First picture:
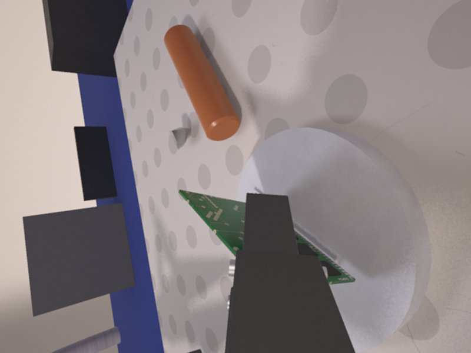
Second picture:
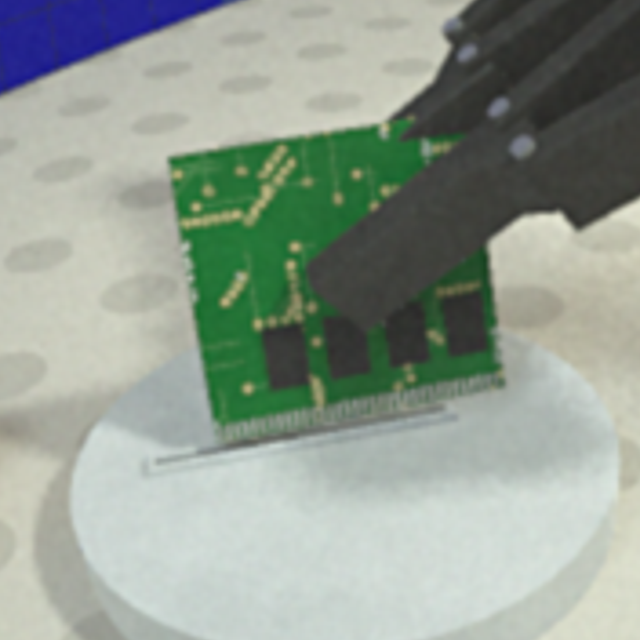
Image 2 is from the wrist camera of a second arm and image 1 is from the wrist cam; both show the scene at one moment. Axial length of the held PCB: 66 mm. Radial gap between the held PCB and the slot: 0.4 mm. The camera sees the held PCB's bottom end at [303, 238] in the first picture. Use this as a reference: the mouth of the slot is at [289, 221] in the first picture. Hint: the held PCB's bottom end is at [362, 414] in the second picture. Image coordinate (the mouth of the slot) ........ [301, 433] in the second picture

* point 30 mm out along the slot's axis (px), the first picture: [250, 231]
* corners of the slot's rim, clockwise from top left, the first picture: [255, 192], [335, 256], [333, 260], [254, 195]
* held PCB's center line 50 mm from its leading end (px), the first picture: [240, 232]
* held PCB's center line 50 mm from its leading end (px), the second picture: [331, 201]
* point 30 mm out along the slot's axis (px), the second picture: [286, 323]
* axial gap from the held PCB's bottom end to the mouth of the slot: 2.9 mm
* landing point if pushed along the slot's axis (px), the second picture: [363, 424]
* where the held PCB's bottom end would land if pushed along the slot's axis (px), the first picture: [306, 237]
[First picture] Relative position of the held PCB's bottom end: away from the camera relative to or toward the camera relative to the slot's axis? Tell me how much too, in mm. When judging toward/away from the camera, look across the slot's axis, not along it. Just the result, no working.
toward, 9.7 mm
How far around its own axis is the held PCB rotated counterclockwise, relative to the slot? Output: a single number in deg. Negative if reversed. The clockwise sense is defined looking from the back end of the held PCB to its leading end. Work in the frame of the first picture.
1
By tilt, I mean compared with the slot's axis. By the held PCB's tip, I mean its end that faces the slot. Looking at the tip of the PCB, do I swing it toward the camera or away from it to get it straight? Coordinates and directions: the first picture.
Toward
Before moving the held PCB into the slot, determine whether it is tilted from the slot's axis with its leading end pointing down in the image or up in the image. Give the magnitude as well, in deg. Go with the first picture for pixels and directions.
down, 13 degrees
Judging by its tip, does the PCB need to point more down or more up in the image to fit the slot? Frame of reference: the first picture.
up
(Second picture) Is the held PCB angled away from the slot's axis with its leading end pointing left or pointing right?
right
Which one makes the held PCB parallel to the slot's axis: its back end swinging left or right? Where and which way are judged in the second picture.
right
